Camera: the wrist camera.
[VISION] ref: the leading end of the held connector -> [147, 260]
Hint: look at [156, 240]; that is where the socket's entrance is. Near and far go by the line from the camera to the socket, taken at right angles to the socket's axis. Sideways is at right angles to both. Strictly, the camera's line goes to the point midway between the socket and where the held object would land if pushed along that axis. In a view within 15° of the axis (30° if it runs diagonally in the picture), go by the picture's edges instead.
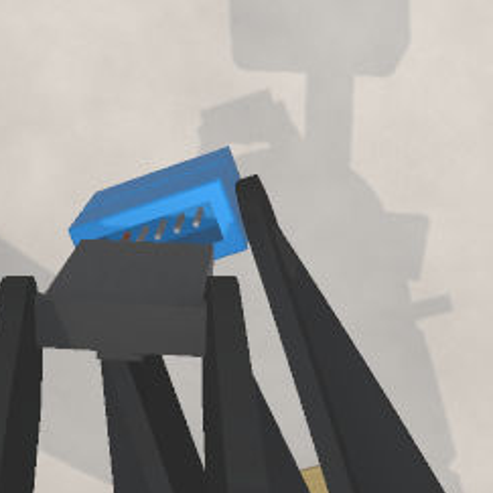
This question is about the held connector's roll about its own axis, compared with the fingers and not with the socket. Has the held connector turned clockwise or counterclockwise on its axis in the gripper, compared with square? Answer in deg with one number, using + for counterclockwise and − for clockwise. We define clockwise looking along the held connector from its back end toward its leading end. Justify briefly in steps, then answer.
Across its leading end, its midline runs from [82, 257] to [213, 263]
Square in the fingers, that would run from [82, 257] to [213, 263]
So it's rolled about 0°
=> 0
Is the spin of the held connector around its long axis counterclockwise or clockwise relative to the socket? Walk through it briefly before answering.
Across its leading end, its midline runs from [82, 257] to [213, 263]
Matched to the socket, that would run from [87, 280] to [209, 240]
So it's rolled about 21° clockwise
=> Clockwise
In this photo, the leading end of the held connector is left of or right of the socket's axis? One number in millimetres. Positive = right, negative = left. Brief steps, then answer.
Leading end at [147, 260], socket at [156, 240]
Gap along the axis ≈ 9.5 mm
Pushed straight in, it lands at [156, 240]
Its miss has a component of 0.2 px left
Scale that way ≈ 6.92 px/mm
Offset = 0.2 / 6.92 = 0.0 mm
=> 0.0
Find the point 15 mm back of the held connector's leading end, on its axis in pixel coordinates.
[130, 298]
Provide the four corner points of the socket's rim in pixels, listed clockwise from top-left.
[89, 240], [209, 200], [224, 239], [105, 278]
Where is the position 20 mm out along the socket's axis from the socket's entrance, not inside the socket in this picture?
[136, 286]
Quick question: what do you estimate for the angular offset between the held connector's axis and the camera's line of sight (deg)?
20
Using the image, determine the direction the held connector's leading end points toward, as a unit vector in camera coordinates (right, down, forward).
[0.14, -0.41, 0.90]
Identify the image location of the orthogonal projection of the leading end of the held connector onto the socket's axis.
[147, 260]
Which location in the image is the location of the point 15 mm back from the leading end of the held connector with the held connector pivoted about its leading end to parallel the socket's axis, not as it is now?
[130, 298]
